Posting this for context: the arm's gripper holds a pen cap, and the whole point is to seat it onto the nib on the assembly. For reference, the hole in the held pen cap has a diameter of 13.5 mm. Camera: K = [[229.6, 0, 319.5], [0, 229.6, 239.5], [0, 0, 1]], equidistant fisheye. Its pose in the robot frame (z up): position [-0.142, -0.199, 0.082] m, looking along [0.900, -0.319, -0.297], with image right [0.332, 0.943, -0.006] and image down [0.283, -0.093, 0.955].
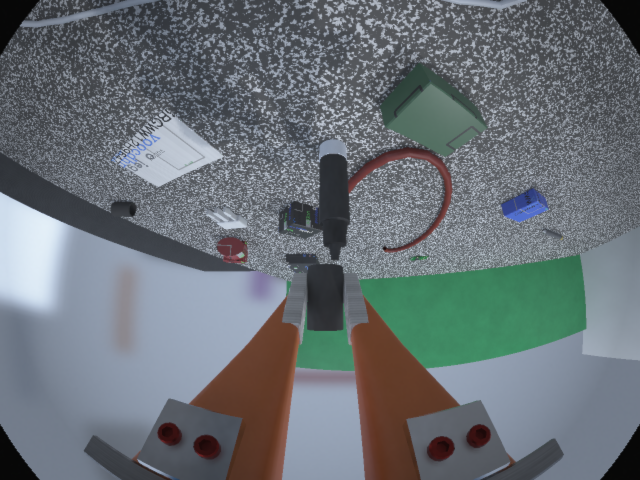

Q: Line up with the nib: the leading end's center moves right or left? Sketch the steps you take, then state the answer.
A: Leading end at (325, 267), nib at (335, 259)
Gap along the axis ≈ 4.8 mm
Pushed straight on, it lands at (325, 256)
Its miss has a component of 9.6 px left
Scale that way ≈ 2.06 px/mm
Offset = 9.6 / 2.06 = 4.7 mm
=> Right
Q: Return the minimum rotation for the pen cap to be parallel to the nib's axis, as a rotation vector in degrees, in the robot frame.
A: [0, 0, 0]
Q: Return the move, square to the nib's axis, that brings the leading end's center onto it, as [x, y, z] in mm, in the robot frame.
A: [7.5, 2.6, 0.0]
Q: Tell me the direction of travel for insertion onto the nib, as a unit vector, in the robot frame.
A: [0.00, 0.00, -1.00]
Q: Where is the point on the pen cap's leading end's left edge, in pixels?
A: (307, 267)
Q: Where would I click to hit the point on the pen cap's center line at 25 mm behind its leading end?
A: (325, 321)
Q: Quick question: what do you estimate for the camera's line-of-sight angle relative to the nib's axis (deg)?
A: 78°
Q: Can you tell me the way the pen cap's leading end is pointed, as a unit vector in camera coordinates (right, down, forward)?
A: [0.01, -0.95, 0.30]
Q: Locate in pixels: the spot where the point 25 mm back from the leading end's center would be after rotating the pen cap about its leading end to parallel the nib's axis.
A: (325, 321)
